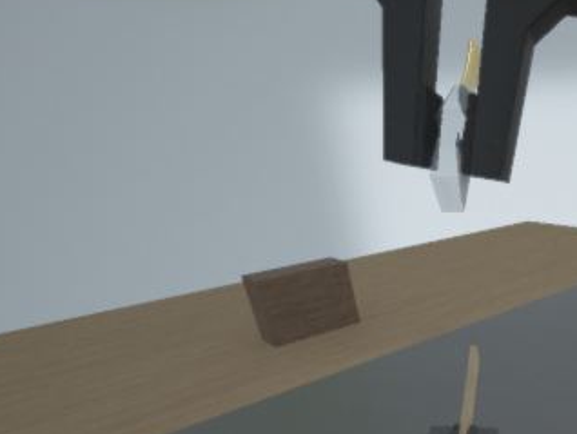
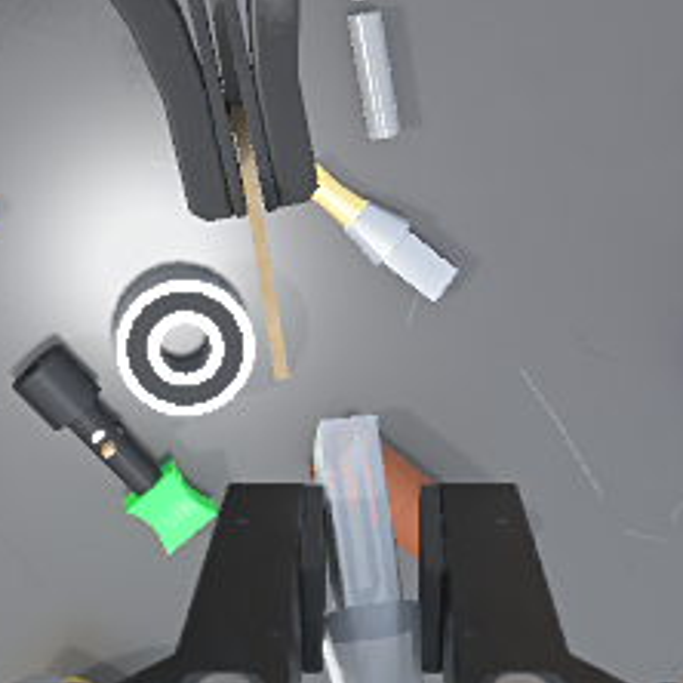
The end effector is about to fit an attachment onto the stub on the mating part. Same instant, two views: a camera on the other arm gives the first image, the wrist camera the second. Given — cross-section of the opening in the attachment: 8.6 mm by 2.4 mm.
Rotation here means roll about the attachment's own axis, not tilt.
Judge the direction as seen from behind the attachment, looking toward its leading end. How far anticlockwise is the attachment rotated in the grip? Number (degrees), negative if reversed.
-5

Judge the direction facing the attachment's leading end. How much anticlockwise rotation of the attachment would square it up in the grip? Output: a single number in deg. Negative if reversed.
-5

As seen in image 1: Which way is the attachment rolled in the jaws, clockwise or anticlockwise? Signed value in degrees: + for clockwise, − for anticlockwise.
-5
